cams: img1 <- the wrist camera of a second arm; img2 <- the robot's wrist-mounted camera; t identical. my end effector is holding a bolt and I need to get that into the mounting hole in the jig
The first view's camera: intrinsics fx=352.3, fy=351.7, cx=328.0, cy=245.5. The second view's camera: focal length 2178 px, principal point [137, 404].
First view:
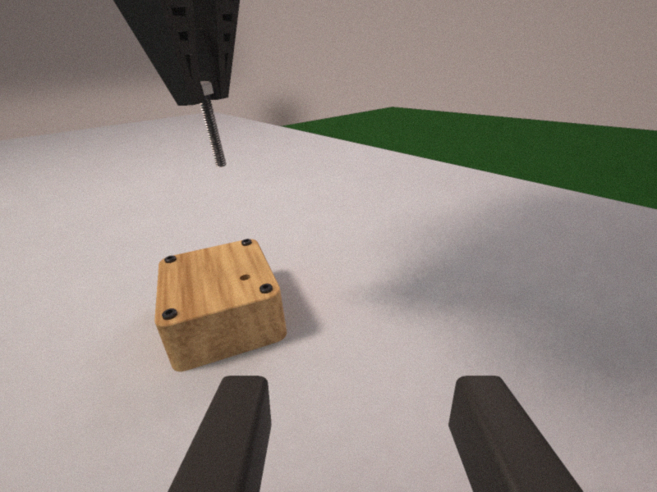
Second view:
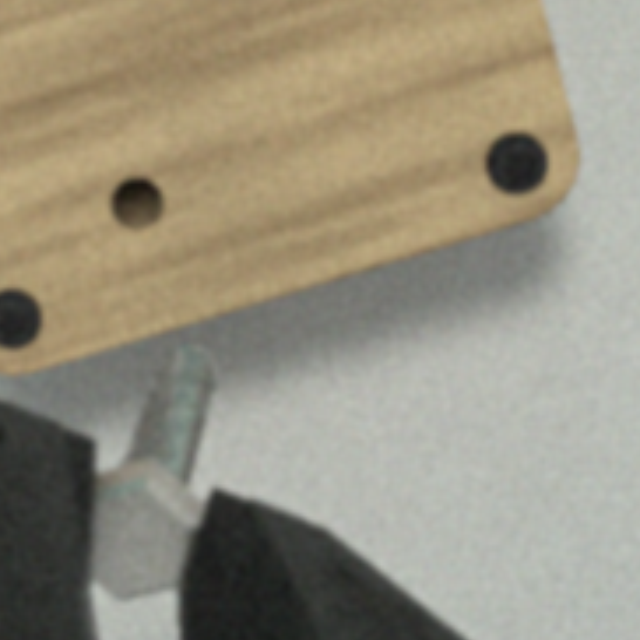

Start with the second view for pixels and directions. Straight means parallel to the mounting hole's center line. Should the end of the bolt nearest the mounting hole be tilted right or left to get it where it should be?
left

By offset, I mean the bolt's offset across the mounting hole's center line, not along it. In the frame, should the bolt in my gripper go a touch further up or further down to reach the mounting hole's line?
down

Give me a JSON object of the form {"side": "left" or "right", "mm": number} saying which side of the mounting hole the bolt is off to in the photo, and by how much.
{"side": "right", "mm": 3}

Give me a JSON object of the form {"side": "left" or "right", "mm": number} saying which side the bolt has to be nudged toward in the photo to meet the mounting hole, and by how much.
{"side": "left", "mm": 3}
